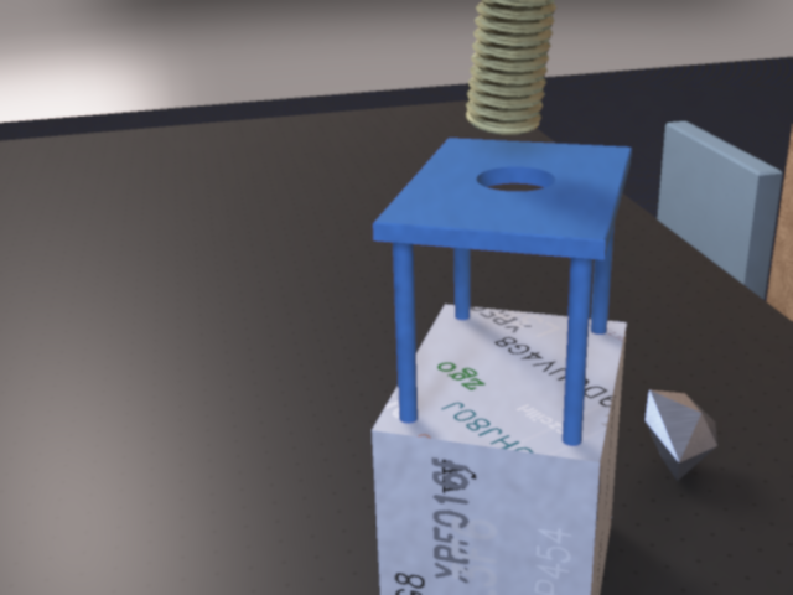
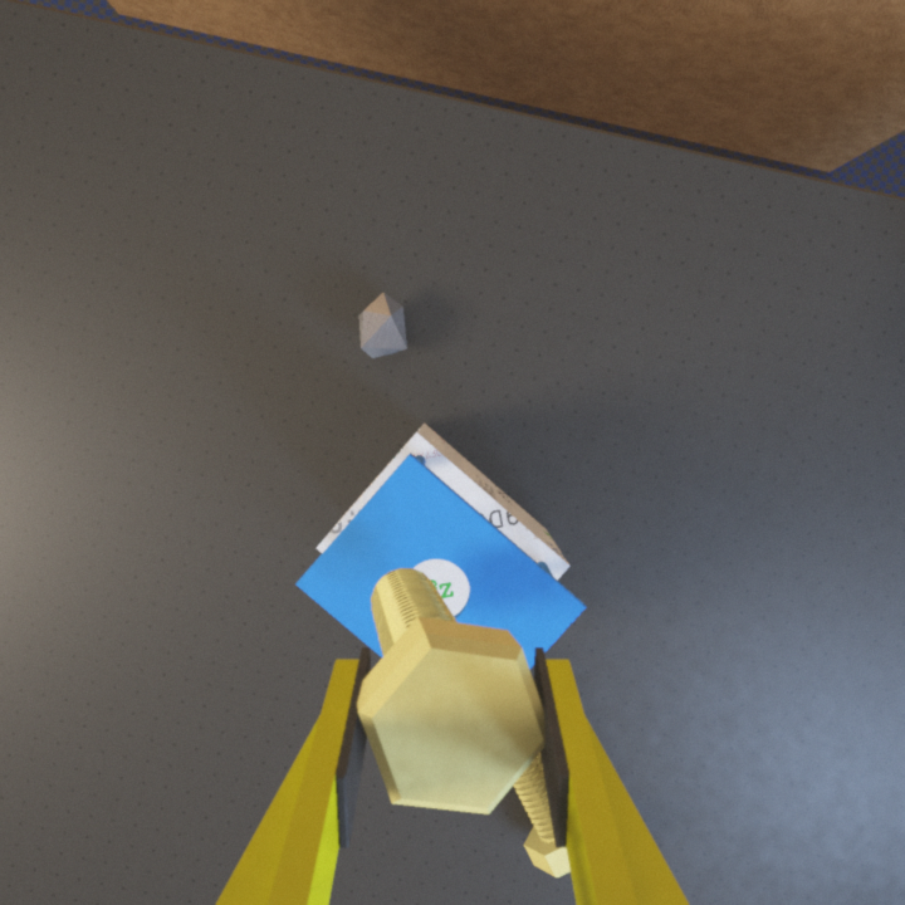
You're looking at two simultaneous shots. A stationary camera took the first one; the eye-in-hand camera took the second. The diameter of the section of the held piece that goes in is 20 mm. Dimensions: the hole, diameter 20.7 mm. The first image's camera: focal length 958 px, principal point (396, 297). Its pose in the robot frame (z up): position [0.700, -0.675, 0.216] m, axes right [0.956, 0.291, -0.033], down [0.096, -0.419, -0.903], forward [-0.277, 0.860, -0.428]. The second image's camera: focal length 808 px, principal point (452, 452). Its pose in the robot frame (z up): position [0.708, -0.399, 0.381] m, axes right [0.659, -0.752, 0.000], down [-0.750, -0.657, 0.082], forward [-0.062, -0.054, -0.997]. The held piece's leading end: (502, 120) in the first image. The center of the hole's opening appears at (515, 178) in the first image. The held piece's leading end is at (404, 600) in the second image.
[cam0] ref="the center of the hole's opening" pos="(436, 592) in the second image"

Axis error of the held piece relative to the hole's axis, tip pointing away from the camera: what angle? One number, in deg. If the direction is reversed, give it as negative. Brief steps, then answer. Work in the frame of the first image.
If it were straight, the held piece would be seen about 75° from end-on
It's seen about 68° from end-on
Its tail end leans 75 - 68 = 7° towards the camera, so its tip points away from the camera
Answer: 7

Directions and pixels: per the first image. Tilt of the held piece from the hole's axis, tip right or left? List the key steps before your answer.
Tip at (502, 120)
30 mm back along its center line: (516, 6)
If it were straight, that would be at (504, 2)
The difference has a component of 12.0 px right
At about 4.05 px/mm, that's 12.0 / 4.05 = 3.0 mm
Its tail end leans asin(3.0 / 30) = 6° that way, so its tip points left
Answer: left

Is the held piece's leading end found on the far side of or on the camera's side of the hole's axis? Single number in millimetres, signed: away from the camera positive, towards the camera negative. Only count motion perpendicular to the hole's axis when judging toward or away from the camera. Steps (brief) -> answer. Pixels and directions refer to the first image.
The first image: tip at (502, 120), hole at (515, 178)
The second image: tip at (404, 600), hole at (436, 592)
Let g be the gap along the axis, d the offset away from the first image's camera, and s the offset to the right in the first image
s ≈ -3.7 mm
In the first image it looks 15.3 mm out along the axis: 0.95 g + 0.32 d = 15.3
In the second image it looks -9.2 mm across the axis (right is positive): -0.9 d + 0.44 s = -9.2
Solving: g = 13.3 mm, d = 8.4 mm
Answer: 8.4

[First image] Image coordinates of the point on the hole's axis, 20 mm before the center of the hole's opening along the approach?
(517, 103)

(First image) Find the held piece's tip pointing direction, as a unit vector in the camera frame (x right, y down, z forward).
[-0.05, 0.83, 0.55]

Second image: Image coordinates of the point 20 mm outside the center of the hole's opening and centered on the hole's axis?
(435, 610)

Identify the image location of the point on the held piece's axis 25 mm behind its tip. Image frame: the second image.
(414, 623)

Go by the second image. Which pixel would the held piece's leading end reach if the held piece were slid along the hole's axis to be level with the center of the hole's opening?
(406, 588)

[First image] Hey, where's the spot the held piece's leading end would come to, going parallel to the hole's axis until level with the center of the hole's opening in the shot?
(501, 168)
